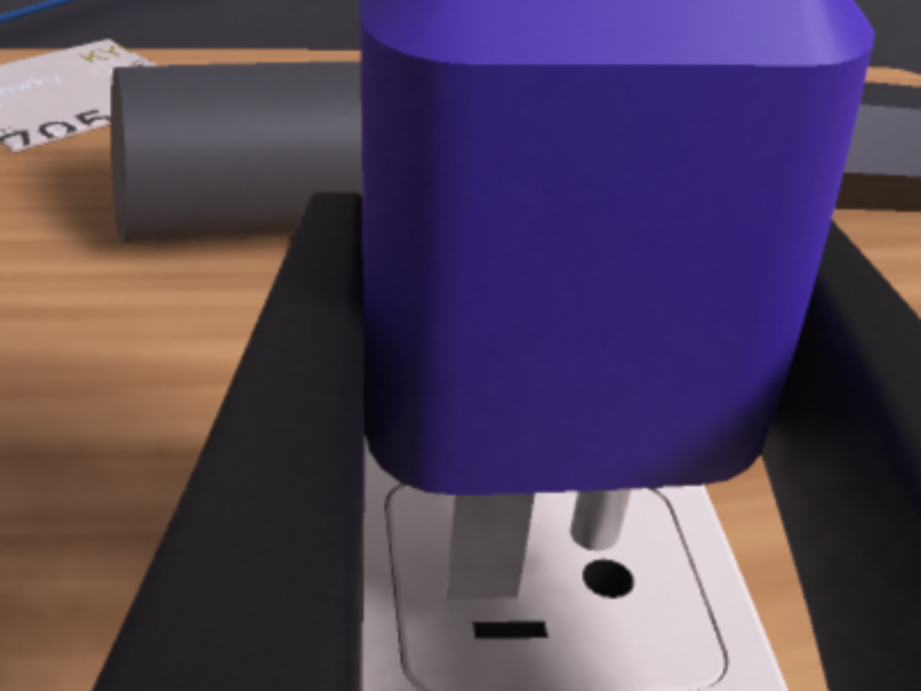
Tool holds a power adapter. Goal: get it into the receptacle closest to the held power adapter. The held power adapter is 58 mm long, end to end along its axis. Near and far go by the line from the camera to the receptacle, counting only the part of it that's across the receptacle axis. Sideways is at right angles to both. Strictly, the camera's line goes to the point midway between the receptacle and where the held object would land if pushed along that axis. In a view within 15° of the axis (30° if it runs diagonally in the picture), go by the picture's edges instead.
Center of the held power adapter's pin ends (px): (532, 537)
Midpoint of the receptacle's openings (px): (551, 579)
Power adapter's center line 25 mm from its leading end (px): (563, 335)
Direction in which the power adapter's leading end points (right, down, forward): [0.05, 0.84, 0.54]
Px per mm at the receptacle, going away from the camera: 7.2
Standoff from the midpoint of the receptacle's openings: 6.8 mm
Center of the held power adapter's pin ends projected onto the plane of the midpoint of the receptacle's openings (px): (517, 585)
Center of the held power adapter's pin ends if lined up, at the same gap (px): (567, 531)
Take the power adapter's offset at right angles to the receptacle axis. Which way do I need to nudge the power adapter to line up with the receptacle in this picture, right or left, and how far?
Right, 3.0 mm
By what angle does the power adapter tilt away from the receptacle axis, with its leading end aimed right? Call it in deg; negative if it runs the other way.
4
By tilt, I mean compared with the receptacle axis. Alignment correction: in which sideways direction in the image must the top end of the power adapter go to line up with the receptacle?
Right
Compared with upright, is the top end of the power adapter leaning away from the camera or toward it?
toward
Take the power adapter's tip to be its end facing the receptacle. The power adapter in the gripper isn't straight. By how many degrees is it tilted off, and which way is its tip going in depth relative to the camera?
8°, tip away from the camera
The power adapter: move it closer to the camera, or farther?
Farther
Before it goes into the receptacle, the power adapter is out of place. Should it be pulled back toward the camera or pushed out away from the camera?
Pushed out
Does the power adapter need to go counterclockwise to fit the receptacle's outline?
Yes
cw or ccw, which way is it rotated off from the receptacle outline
cw
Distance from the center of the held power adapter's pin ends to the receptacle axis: 3.6 mm
